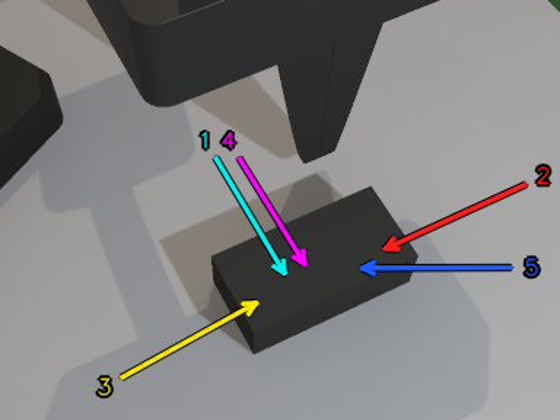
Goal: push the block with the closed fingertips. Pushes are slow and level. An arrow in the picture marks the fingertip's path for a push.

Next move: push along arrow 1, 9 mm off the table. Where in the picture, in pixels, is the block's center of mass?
(313, 269)

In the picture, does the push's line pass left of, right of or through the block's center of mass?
Left of it

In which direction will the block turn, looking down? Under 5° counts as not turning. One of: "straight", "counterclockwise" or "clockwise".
counterclockwise
